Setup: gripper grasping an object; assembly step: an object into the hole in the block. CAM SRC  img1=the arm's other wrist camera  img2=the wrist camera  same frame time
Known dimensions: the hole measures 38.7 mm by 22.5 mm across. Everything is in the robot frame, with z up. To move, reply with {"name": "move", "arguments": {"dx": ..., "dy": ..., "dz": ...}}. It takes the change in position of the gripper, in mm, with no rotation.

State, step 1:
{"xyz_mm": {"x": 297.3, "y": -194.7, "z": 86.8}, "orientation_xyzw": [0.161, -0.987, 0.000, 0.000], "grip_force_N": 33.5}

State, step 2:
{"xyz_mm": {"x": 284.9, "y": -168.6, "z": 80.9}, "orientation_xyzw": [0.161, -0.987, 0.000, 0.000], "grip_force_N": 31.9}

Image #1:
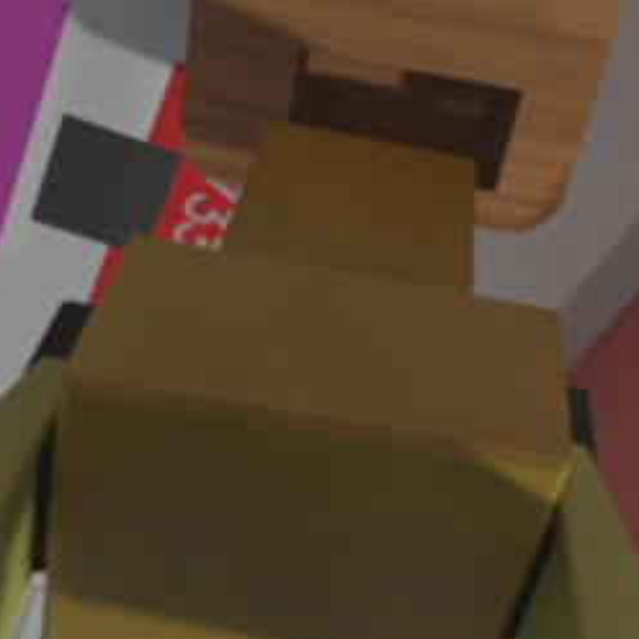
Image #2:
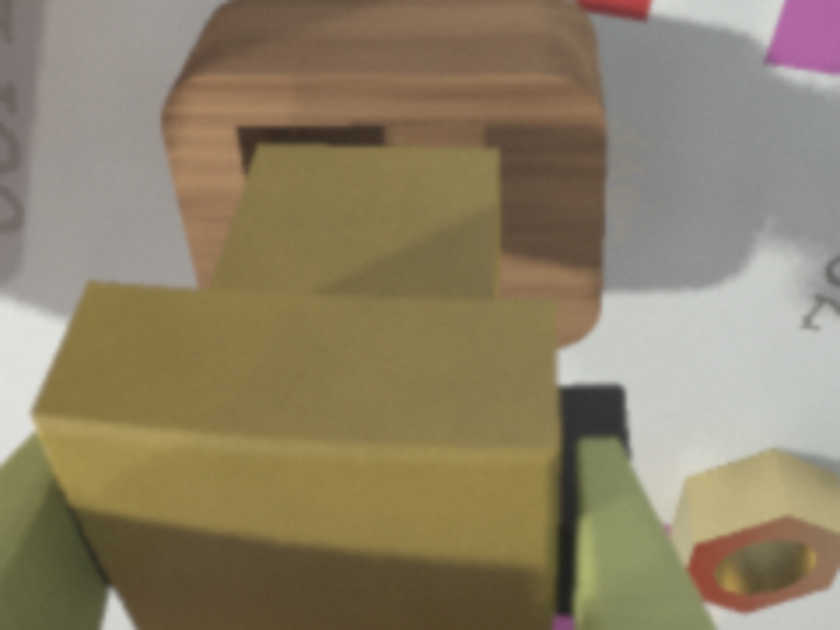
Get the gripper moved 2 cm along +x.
{"name": "move", "arguments": {"dx": 20.0, "dy": 0.0, "dz": 0.0}}

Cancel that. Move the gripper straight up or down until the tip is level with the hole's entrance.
{"name": "move", "arguments": {"dx": 0.0, "dy": 0.0, "dz": -9.5}}

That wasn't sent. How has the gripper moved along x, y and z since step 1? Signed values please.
{"x": -12.4, "y": 26.1, "z": -5.9}
